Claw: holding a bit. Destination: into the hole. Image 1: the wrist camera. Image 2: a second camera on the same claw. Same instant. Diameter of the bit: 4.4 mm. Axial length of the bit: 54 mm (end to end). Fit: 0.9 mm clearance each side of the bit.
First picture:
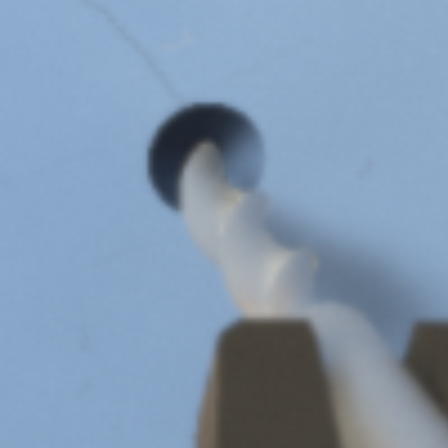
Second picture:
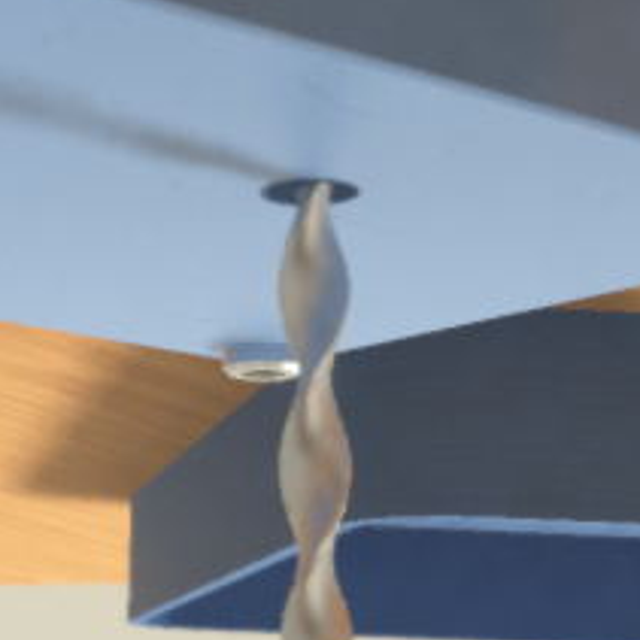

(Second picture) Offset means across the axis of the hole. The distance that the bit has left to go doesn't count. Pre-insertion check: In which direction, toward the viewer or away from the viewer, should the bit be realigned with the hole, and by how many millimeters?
Away from the viewer, 1.1 mm
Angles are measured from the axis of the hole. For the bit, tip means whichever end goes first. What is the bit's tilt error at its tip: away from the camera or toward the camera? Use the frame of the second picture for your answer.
The tip is off by 2° toward the camera.
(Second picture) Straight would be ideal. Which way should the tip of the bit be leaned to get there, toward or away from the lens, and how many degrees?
Away from the lens, 2°
